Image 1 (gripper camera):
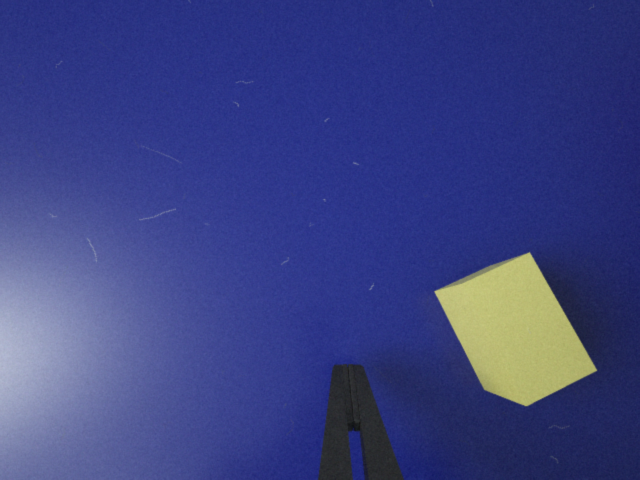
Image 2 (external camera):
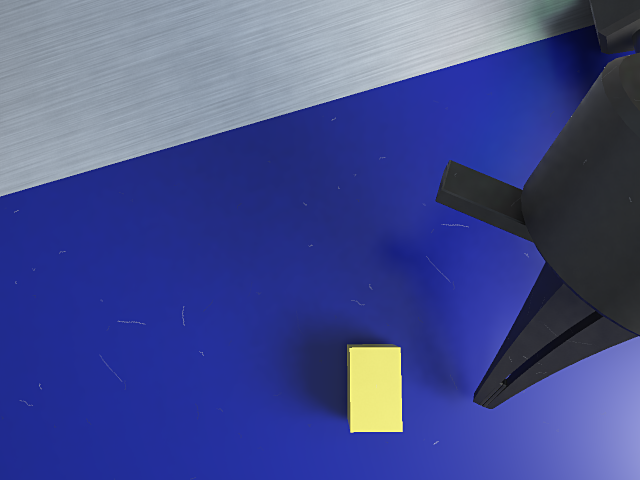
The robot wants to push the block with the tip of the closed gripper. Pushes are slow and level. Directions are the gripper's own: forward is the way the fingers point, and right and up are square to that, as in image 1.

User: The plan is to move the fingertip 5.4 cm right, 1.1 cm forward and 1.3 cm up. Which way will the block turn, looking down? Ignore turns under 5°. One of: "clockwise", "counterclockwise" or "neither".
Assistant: clockwise
